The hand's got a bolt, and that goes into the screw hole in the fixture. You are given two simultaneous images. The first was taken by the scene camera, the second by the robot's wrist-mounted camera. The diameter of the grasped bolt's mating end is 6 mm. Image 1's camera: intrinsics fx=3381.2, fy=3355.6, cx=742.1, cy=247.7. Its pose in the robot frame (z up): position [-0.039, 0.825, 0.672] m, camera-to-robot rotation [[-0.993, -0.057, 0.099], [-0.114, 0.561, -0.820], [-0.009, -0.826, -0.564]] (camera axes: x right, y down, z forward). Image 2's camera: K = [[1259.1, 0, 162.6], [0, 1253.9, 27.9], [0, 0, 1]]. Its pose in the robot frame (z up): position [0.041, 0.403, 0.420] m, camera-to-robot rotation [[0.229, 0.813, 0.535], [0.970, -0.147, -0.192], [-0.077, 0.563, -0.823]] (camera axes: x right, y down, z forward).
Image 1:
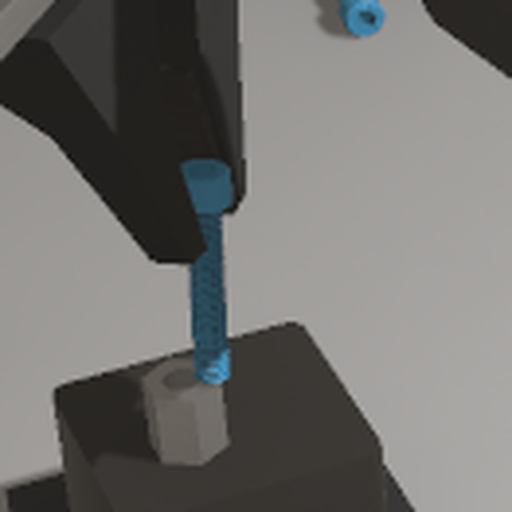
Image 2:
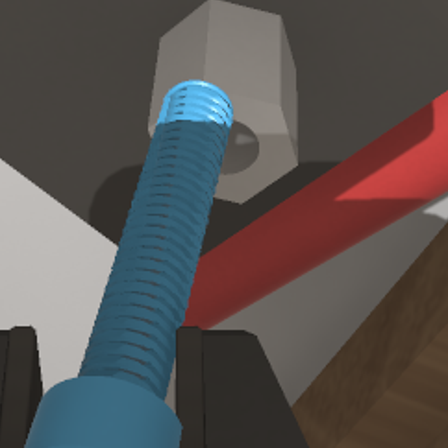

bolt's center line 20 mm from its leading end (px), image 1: x=206, y=271
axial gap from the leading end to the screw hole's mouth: 0.5 mm
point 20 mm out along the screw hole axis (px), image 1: x=168, y=281
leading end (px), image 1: x=211, y=375
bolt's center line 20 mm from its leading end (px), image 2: x=152, y=277

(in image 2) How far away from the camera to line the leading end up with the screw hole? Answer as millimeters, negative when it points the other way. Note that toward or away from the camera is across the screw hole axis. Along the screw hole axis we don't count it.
4.6

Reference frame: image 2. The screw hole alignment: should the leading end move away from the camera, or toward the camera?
away

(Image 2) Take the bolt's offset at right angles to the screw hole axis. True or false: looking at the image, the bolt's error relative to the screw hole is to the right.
False

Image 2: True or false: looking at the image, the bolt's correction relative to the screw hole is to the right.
True
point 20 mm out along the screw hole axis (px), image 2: x=212, y=323
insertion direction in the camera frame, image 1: [0.01, 0.83, 0.56]
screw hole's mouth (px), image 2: x=223, y=147
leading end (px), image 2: x=199, y=106

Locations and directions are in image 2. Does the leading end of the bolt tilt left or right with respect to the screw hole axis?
right

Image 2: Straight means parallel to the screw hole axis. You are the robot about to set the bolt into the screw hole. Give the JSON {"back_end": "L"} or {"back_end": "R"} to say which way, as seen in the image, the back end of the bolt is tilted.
{"back_end": "L"}
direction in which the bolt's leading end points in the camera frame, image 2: [0.19, -0.55, 0.81]
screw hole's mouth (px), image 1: x=181, y=379
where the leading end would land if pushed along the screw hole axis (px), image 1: x=212, y=377
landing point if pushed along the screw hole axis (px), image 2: x=199, y=103

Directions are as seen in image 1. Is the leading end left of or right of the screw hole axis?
right

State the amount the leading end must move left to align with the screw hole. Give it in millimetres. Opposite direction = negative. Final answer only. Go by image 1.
5.0
